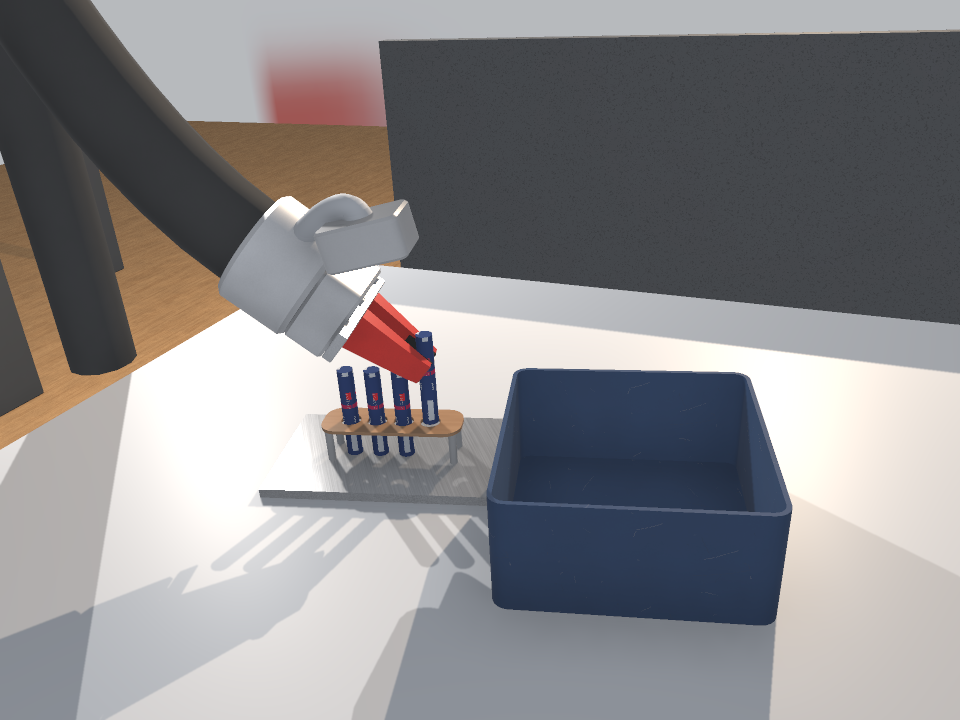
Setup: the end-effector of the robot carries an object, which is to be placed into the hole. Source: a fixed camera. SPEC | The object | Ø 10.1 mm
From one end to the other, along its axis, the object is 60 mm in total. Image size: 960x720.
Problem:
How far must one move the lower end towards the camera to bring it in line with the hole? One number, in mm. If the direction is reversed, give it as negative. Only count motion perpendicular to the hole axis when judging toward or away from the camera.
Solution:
-1.1
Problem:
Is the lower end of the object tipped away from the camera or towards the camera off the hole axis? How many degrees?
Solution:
0.0°
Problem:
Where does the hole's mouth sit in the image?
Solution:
(430, 421)
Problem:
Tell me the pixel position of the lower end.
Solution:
(431, 420)
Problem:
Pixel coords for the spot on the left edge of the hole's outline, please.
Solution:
(420, 422)
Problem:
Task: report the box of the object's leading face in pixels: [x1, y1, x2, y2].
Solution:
[423, 416, 439, 424]
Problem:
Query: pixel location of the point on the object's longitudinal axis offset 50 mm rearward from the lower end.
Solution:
(424, 348)
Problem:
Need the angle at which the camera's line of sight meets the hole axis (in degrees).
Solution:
59.8°
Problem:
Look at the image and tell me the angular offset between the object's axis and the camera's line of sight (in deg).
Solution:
59.9°
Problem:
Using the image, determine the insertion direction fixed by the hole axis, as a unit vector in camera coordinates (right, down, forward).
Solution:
[0.05, 0.89, 0.44]
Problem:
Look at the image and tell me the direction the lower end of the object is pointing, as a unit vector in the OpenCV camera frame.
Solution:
[0.05, 0.90, 0.44]
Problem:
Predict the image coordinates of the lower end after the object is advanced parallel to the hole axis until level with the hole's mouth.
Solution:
(431, 422)
